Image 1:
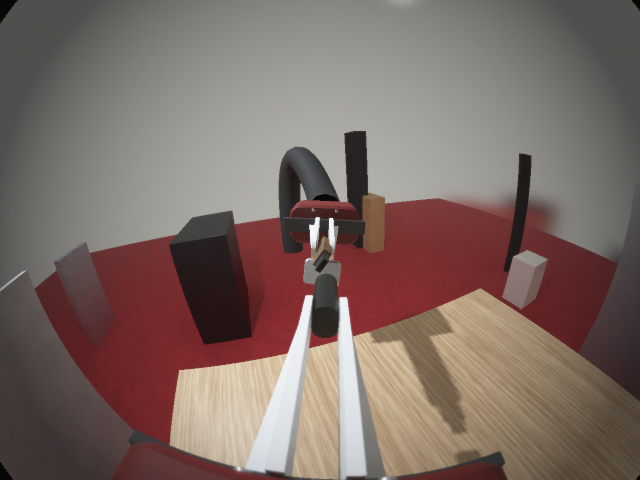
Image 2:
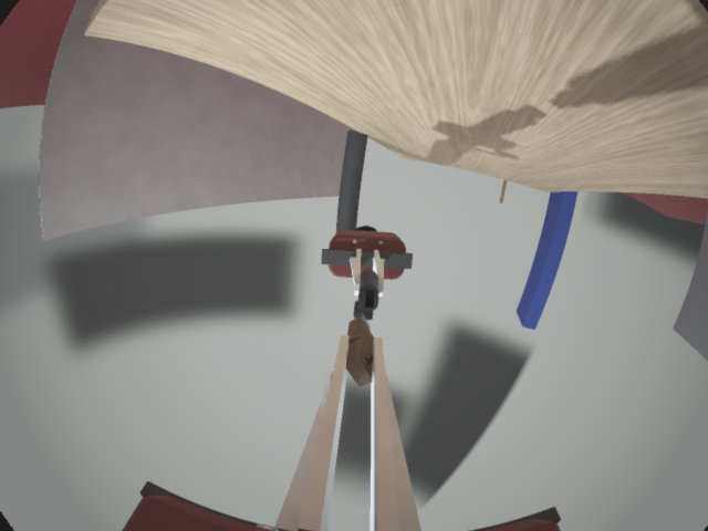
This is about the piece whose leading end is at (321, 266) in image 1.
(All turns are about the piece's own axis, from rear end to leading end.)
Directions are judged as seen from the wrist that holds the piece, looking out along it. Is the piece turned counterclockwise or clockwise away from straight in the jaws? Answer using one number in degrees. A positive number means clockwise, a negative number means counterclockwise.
-31.3
